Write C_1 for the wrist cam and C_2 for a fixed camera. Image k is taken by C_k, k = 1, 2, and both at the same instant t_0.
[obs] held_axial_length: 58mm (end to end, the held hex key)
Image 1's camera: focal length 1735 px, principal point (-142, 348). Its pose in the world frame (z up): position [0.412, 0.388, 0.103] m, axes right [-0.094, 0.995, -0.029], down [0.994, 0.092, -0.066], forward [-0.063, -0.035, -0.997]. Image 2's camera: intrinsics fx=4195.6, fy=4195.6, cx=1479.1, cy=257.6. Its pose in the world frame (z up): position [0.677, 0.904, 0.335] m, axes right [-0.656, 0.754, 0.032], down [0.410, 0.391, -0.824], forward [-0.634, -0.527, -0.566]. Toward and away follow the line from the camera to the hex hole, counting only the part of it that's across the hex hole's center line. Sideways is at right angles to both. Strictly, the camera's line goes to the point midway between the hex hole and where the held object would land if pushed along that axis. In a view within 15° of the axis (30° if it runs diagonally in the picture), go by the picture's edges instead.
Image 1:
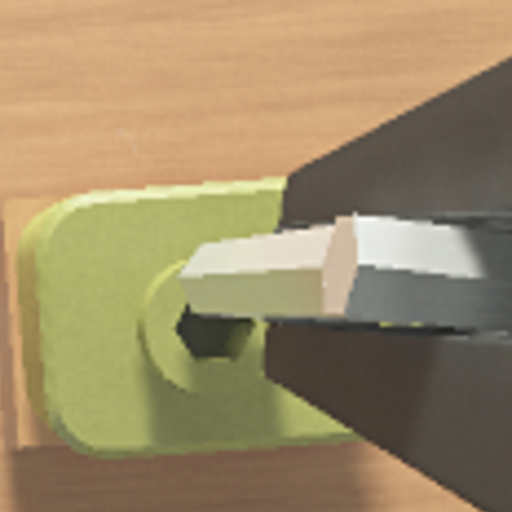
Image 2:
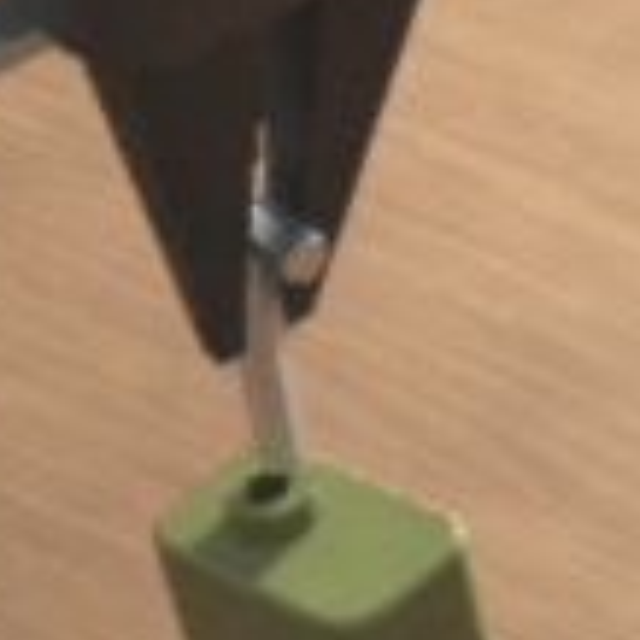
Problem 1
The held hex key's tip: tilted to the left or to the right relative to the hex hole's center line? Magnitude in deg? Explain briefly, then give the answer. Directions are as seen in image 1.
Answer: Tip at (215, 281)
50 mm back along its center line: (378, 272)
If it were straight, that would be at (338, 281)
The difference has a component of 40.8 px to the right
At about 13.31 px/mm, that's 40.8 / 13.31 = 3.1 mm
Its back end leans asin(3.1 / 50) = 4° that way, so its tip points to the left
Answer: 4° left
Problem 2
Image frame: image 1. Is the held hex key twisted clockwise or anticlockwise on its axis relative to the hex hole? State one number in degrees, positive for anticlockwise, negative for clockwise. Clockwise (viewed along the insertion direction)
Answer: -11
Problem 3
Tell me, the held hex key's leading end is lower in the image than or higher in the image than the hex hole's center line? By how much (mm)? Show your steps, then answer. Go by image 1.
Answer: Tip at (215, 281), hex hole at (215, 326)
Gap along the axis ≈ 2.2 mm
Pushed straight in, it lands at (212, 281)
Its miss has a component of 45.4 px toward the top of the picture
Scale that way ≈ 9.47 px/mm
Offset = 45.4 / 9.47 = 4.8 mm
Answer: 4.8 mm higher
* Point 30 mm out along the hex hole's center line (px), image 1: (277, 335)
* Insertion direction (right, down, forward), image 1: [0.02, -0.04, 1.00]
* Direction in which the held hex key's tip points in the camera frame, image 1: [-0.04, -0.03, 1.00]
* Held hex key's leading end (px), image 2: (285, 459)
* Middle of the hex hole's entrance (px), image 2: (266, 486)
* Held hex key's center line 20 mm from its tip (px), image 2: (265, 367)
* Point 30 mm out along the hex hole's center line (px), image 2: (226, 344)
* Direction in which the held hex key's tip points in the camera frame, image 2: [-0.03, 0.75, 0.66]
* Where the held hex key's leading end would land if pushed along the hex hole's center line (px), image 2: (287, 469)
